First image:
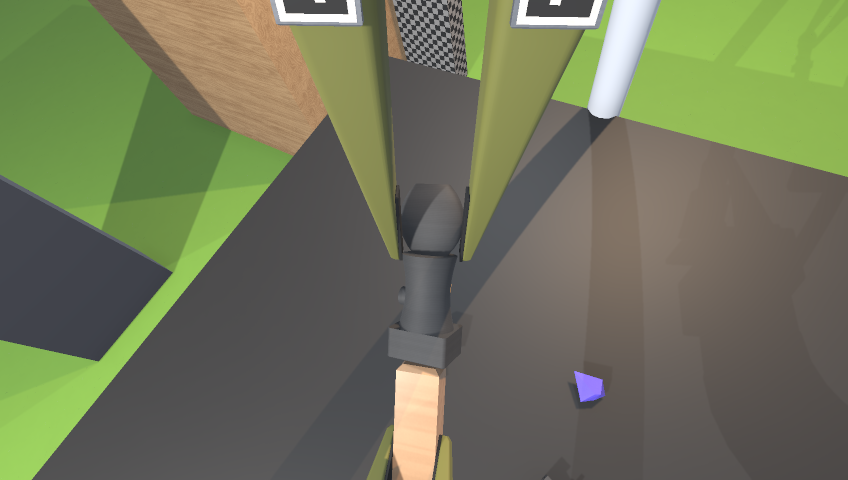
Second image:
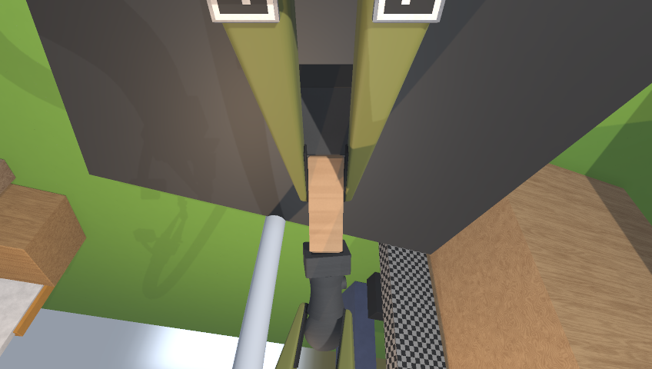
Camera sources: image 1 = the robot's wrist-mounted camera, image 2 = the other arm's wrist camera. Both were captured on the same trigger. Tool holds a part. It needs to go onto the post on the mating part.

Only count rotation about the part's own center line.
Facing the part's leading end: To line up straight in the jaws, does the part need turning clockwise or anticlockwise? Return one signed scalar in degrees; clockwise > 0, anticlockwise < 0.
24
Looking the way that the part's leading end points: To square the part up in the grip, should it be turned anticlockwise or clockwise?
Anticlockwise
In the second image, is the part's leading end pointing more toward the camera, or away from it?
Toward
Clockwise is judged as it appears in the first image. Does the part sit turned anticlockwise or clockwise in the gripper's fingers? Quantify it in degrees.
24° clockwise
